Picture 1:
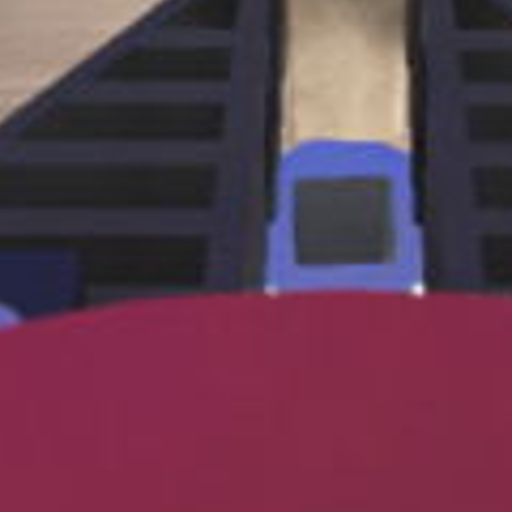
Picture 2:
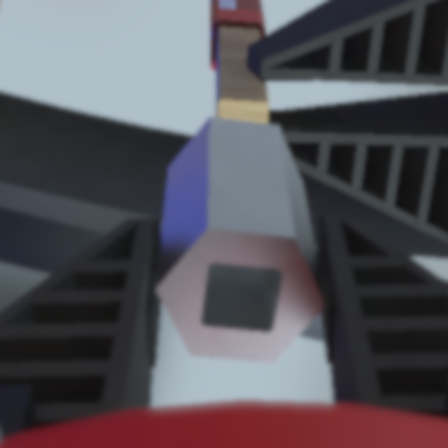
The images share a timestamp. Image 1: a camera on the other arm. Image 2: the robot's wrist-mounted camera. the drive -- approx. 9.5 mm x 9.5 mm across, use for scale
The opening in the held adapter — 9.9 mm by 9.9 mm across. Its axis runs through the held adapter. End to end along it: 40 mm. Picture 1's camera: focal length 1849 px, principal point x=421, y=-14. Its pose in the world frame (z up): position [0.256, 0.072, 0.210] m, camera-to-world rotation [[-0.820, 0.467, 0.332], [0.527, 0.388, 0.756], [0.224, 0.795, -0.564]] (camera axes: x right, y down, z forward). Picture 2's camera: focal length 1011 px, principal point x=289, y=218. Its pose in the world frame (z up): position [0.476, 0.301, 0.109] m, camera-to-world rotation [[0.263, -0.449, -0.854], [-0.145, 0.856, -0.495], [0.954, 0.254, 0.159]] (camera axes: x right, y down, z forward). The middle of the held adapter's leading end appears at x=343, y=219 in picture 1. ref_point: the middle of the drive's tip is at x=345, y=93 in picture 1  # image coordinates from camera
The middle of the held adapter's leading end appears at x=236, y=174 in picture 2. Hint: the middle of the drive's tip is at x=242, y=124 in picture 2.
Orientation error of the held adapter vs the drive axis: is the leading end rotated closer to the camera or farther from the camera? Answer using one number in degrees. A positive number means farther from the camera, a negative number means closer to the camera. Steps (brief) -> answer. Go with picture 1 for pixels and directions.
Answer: Leading end at x=343, y=219
10 mm back along its center line: x=343, y=270
If it were straight, that would be at x=343, y=270
The difference has a component of 0.0 px farther from the camera
At about 8.8 px/mm, that's 0.0 / 8.8 = 0.0 mm
Its rear end leans asin(0.0 / 10) = 0° that way
So: 0
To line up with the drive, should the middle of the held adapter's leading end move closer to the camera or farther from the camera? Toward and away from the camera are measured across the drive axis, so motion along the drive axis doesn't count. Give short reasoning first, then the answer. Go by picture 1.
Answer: Picture 1: leading end at x=343, y=219, drive at x=345, y=93
Picture 2: leading end at x=236, y=174, drive at x=242, y=124
Let g be the gap along the axis, d the offset away from picture 1's camera, and s the offset to the right in picture 1
s ≈ -0.1 mm
In picture 1 it looks 12.2 mm out along the axis: 0.57 g - 0.82 d = 12.2
In picture 2 it looks -1.6 mm across the axis (right is positive): -0.99 d - 0.13 s = -1.6
Solving: g = 23.7 mm, d = 1.6 mm
So: Closer
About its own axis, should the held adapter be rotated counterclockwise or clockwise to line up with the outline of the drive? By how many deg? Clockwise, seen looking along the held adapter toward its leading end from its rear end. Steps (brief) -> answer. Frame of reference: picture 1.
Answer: Across its leading end, its midline runs from x=241, y=225 to x=445, y=214
Matched to the drive, that would run from x=241, y=219 to x=446, y=220
So it's rolled about 3° clockwise
So: Counterclockwise, 3°
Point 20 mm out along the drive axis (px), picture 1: x=345, y=213
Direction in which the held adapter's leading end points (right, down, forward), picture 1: [0.04, -0.61, -0.79]
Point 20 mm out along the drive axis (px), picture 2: x=245, y=166
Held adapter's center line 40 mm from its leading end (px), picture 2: x=241, y=297
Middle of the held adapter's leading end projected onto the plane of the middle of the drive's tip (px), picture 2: x=234, y=123
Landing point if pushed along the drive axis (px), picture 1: x=344, y=77
